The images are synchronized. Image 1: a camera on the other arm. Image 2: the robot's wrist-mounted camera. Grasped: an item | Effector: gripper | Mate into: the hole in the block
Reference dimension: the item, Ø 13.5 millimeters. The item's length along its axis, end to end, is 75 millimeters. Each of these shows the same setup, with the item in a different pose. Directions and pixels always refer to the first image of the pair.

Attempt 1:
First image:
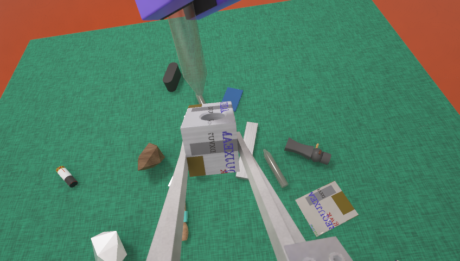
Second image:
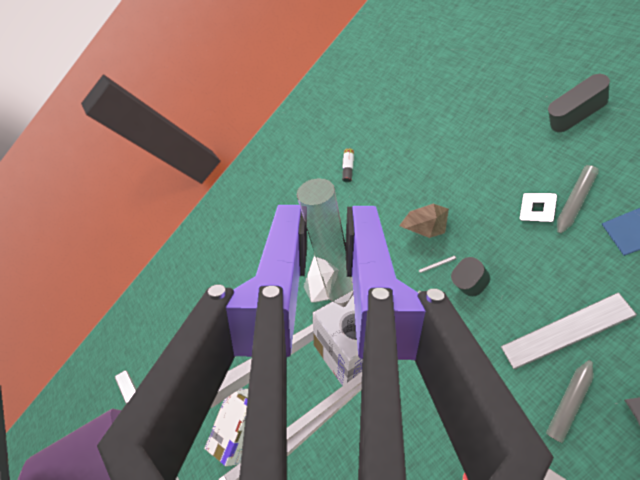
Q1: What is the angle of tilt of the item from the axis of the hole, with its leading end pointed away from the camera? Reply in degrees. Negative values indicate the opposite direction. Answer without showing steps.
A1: 9

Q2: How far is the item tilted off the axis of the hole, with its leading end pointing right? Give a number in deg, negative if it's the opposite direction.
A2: 5

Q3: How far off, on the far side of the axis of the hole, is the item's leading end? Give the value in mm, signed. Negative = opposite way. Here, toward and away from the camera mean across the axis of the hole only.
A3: -4.3

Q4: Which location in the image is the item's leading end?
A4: (199, 94)

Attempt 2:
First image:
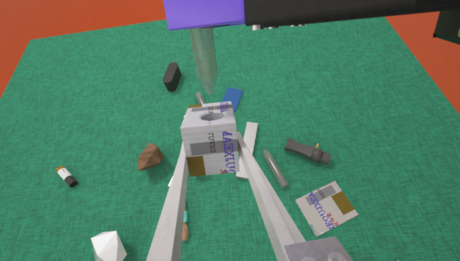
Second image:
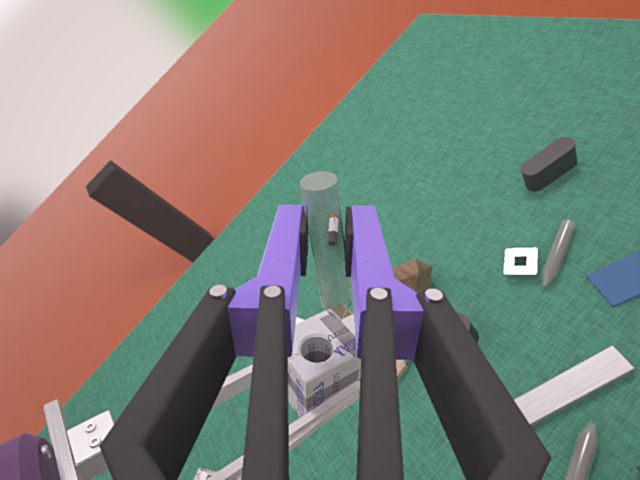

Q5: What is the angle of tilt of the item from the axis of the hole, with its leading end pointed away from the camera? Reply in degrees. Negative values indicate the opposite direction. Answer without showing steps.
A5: 8

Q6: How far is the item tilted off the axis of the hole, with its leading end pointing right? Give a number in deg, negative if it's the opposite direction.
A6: 1

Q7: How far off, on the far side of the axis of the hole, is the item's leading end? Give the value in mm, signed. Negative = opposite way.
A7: 12.7

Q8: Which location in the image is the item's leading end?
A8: (210, 93)

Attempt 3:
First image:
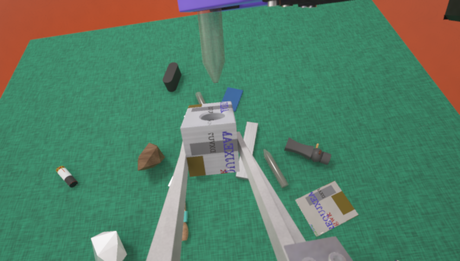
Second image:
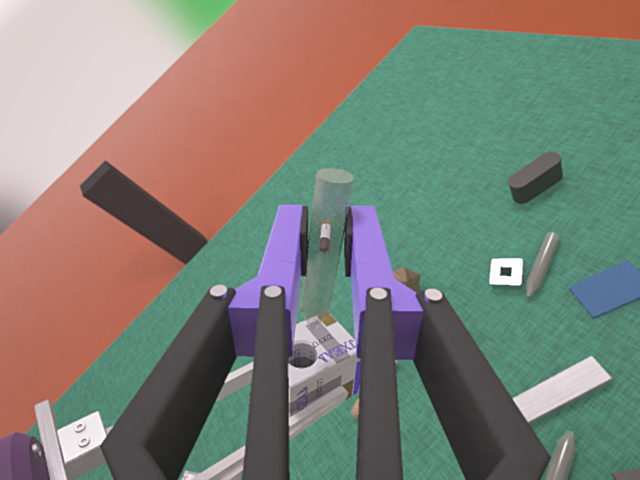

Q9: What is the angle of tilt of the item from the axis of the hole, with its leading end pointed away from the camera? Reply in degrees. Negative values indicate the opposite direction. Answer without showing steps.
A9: -5

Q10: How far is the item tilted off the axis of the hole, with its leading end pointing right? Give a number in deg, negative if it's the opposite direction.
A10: -1

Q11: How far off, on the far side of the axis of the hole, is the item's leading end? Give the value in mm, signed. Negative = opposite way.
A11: 3.1

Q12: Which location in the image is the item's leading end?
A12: (215, 82)

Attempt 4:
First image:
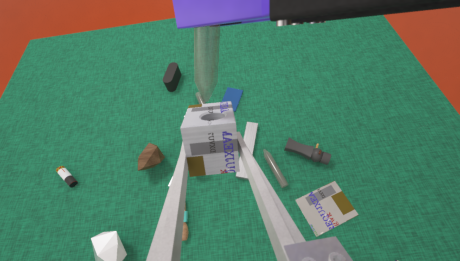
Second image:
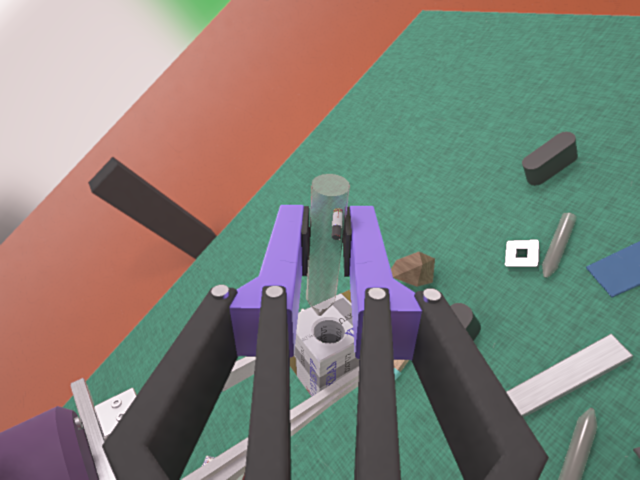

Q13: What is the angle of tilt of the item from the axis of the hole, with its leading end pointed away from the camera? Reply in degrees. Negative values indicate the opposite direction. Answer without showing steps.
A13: 3

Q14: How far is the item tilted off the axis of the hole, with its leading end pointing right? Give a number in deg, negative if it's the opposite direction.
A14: -8

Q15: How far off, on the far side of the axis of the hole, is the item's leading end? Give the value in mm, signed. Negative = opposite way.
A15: -3.5

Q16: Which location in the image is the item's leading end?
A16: (205, 101)

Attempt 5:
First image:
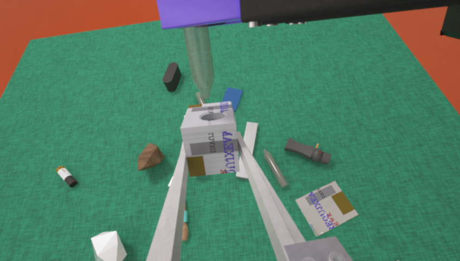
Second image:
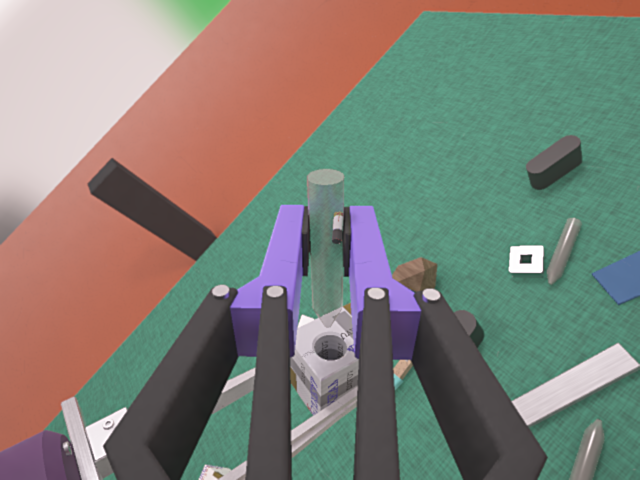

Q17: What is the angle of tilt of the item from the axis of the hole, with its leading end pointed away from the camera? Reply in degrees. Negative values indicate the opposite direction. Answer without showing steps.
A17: 1

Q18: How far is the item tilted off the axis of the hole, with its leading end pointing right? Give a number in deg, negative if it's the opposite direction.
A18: 2

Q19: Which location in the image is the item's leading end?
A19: (206, 98)
